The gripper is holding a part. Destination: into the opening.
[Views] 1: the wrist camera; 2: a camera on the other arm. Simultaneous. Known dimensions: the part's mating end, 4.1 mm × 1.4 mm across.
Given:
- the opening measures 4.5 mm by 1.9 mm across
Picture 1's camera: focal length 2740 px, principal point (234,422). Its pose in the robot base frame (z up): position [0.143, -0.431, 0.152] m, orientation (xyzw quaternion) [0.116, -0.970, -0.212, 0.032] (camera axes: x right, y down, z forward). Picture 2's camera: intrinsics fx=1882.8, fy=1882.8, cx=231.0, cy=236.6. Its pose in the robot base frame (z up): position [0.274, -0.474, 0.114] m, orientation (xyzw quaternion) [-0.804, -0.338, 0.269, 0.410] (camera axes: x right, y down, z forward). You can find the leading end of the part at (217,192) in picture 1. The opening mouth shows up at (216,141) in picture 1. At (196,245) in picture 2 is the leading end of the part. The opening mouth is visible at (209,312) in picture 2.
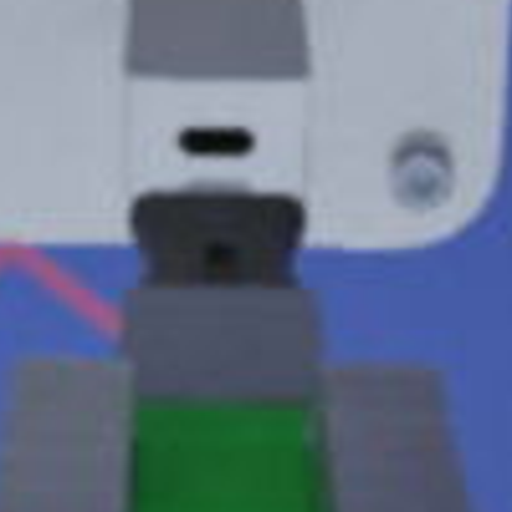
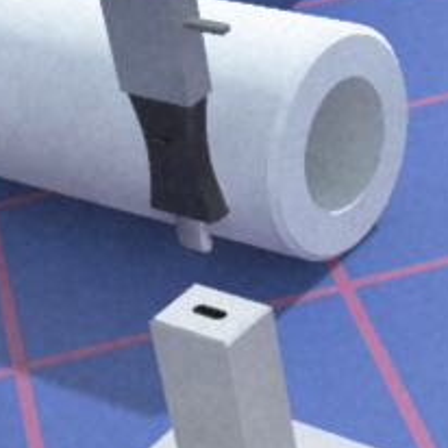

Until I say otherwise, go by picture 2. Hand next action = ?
It's lined up and straight, so slide it straight in.

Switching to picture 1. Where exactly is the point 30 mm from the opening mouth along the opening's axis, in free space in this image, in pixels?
(220,343)

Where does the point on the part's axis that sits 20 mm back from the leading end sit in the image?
(219,332)

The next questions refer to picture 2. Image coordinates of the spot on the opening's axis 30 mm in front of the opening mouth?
(161,67)

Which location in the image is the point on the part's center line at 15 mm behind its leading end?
(172,122)

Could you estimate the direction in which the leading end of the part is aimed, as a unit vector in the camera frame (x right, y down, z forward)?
[0.16, 0.84, 0.52]

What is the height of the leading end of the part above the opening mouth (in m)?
0.009

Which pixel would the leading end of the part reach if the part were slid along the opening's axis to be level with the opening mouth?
(209,312)

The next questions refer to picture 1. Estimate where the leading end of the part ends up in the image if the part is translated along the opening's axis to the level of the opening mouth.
(216,141)
